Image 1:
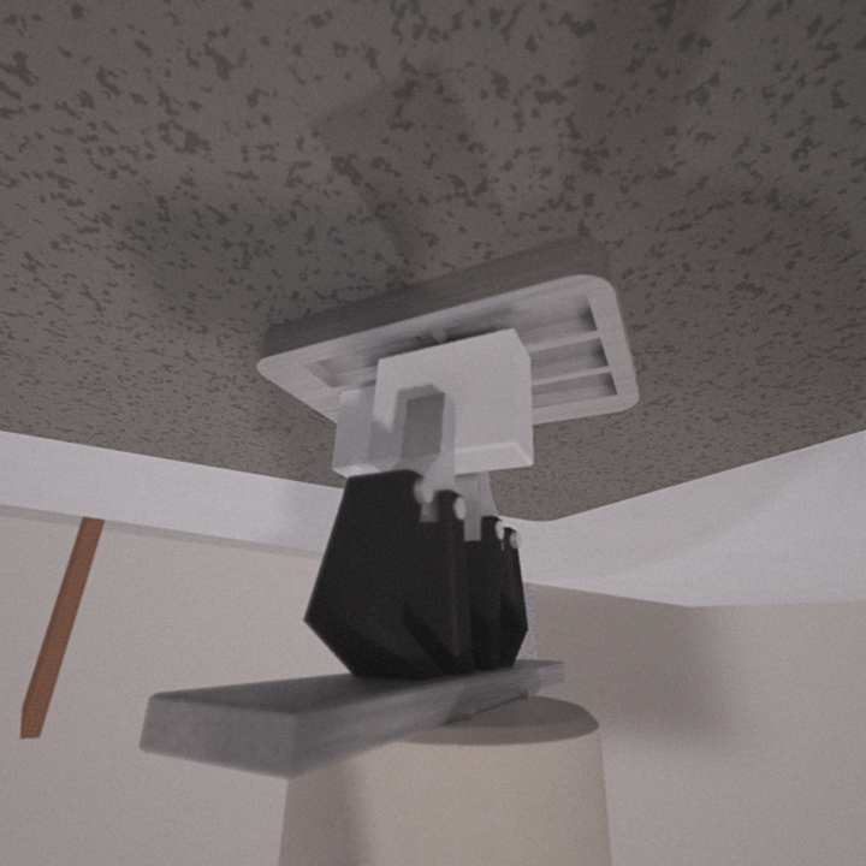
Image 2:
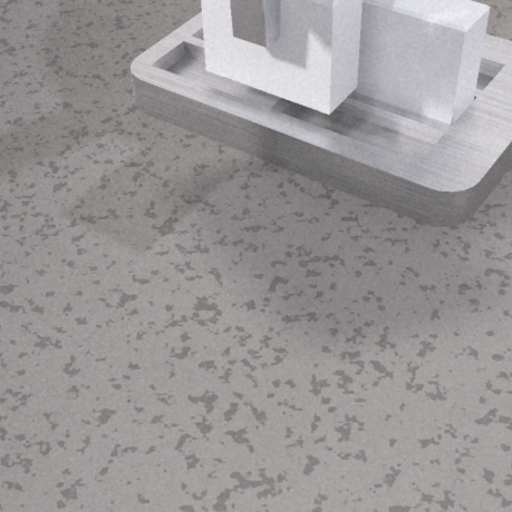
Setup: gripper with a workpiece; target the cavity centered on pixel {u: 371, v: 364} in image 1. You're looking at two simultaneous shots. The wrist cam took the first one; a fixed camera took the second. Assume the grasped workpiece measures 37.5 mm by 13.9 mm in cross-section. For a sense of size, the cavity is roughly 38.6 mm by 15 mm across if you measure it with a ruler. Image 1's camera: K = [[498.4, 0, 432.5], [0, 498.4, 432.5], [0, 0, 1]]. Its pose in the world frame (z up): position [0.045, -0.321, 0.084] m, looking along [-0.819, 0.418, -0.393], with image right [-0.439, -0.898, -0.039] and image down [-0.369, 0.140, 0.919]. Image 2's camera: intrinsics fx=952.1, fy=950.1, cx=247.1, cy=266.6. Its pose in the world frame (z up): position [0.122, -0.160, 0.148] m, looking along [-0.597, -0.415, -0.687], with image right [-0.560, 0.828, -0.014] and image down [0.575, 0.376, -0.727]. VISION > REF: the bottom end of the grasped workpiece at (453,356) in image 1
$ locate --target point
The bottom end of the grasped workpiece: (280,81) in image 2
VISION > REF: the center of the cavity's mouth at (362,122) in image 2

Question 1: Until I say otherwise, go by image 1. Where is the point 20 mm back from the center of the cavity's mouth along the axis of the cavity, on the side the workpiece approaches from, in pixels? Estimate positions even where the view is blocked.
(364,428)
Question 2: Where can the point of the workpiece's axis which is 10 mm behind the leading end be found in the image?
(452,389)
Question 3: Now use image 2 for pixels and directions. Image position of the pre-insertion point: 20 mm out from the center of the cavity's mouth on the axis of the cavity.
(367,51)
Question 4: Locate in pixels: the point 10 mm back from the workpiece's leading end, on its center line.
(280,47)
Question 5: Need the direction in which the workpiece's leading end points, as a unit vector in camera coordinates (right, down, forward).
[0.03, 0.71, 0.71]
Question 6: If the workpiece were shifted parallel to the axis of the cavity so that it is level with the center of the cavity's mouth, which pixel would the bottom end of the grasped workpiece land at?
(280,89)
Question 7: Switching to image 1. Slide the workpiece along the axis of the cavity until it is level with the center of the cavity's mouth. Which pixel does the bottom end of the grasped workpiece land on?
(453,348)
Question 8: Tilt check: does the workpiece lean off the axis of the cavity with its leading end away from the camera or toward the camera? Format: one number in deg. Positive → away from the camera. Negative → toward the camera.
1
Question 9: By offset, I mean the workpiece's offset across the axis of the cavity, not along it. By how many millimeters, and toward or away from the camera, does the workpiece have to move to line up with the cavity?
11 mm away from the camera.
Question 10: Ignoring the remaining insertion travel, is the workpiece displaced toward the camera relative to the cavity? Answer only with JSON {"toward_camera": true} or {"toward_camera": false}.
{"toward_camera": true}
